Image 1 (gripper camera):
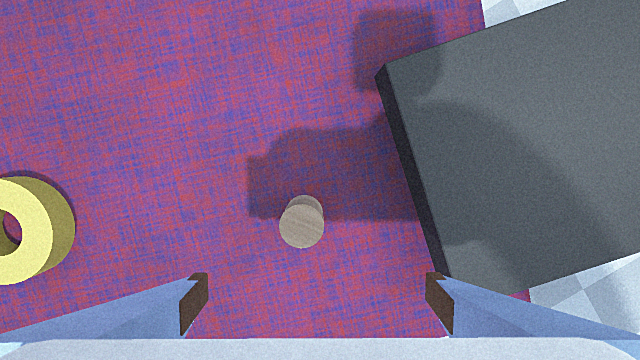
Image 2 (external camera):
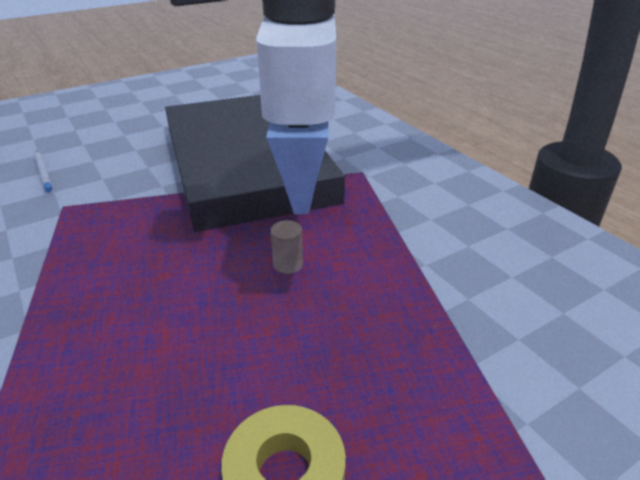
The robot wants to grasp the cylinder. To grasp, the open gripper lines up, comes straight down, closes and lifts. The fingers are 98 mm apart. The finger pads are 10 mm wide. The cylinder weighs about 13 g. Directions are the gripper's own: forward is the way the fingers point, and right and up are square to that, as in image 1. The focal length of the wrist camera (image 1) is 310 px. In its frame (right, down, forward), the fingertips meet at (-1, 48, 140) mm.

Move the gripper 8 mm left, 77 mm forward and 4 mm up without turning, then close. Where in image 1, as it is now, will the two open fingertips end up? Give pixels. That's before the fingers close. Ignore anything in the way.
(235, 232) and (375, 232)

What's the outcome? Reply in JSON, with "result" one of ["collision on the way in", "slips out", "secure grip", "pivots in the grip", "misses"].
{"result": "secure grip"}

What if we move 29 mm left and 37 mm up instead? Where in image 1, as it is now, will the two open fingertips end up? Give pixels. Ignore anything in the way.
(139, 205) and (362, 205)

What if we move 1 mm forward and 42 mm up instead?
(204, 193) and (427, 193)
